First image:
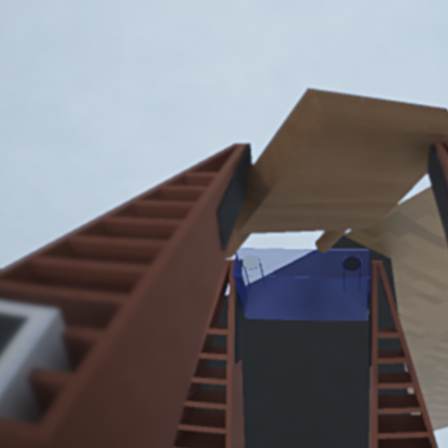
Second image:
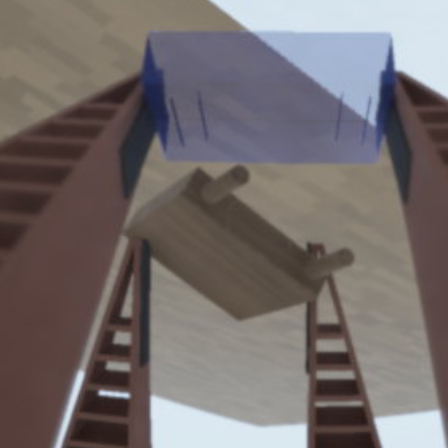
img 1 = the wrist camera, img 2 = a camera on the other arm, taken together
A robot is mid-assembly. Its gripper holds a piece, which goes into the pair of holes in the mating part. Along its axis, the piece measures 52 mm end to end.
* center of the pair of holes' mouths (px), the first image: [301, 262]
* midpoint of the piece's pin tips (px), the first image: [275, 249]
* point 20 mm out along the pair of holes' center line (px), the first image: [296, 220]
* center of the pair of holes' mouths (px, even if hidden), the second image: [271, 140]
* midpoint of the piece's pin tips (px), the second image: [296, 216]
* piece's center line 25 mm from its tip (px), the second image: [237, 244]
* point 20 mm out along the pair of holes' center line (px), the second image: [273, 185]
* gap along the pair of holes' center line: 18 mm
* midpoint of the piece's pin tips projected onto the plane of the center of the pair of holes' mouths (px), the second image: [298, 179]
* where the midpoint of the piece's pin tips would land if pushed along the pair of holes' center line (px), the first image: [281, 285]
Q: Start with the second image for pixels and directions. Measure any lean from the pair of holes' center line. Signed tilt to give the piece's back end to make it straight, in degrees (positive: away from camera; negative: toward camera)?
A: -4°
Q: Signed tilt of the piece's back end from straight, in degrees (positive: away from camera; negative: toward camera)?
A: +4°
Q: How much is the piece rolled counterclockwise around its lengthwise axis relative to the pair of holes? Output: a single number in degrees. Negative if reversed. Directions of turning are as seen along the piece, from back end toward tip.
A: 26
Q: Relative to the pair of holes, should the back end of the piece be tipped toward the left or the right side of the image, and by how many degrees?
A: Toward the right side, 32 degrees
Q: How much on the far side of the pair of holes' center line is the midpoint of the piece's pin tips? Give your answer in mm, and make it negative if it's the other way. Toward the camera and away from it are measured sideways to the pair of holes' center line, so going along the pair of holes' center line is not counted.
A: -8
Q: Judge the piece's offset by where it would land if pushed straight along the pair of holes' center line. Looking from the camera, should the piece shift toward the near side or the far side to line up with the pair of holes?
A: Far side
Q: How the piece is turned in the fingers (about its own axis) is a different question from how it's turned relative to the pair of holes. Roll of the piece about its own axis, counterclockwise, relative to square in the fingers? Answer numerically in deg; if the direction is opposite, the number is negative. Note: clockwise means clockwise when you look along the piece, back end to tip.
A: 27
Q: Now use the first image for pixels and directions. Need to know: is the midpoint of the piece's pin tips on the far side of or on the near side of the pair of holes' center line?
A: near side
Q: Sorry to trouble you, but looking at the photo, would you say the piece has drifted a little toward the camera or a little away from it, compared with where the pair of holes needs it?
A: toward
